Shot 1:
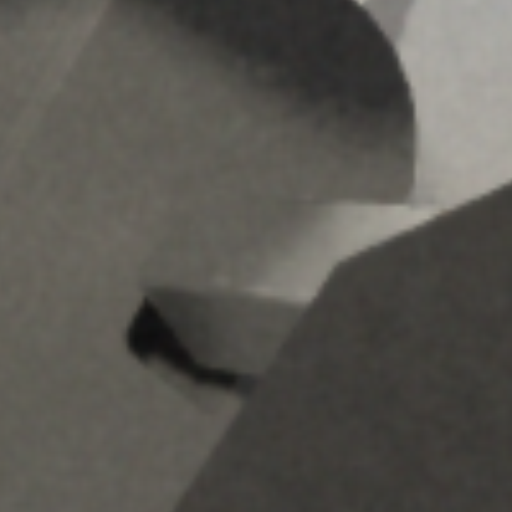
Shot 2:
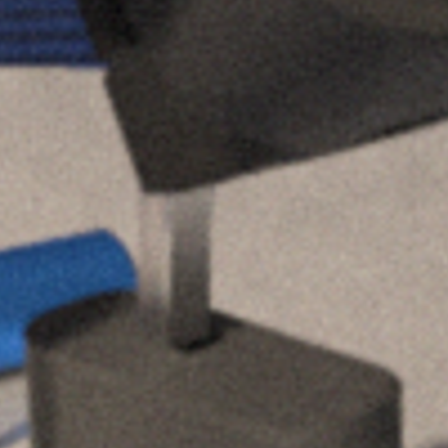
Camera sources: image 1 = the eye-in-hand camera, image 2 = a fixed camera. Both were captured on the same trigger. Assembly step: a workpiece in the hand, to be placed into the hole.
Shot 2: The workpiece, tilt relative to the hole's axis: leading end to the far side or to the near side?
Far side
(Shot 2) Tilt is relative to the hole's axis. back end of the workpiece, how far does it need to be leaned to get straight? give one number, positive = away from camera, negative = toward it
+6°
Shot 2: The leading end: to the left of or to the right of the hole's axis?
Left
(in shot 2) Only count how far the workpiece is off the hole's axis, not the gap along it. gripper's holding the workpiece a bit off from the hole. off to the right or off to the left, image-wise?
to the left
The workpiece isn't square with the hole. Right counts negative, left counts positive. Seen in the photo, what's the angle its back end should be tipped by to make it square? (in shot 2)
3°
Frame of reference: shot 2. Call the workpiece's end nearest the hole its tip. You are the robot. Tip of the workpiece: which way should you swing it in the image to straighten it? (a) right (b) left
a
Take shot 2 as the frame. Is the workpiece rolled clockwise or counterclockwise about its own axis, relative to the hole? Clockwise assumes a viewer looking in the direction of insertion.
Clockwise
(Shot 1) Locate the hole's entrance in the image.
(199, 323)
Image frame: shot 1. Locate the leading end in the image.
(211, 278)
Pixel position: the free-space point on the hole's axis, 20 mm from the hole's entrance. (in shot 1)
(407, 327)
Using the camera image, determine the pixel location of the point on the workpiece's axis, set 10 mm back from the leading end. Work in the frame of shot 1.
(299, 290)
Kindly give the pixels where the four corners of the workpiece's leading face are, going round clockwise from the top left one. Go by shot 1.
(217, 183), (289, 281), (205, 373), (130, 275)
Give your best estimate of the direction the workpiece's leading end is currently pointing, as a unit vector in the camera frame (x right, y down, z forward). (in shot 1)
[-0.65, -0.06, 0.75]
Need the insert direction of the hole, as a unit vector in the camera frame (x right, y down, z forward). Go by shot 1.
[-0.72, 0.01, 0.69]
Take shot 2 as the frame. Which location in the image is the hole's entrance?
(191, 338)
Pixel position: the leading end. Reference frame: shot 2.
(173, 332)
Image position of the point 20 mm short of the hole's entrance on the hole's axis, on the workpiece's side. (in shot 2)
(186, 217)
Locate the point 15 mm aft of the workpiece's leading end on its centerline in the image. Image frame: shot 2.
(174, 246)
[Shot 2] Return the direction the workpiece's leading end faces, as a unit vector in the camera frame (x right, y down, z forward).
[-0.04, 0.92, 0.40]
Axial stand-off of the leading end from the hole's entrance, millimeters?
0.7 mm
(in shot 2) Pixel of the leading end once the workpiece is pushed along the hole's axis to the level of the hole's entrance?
(173, 336)
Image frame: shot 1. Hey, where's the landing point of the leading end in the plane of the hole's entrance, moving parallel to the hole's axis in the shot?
(204, 278)
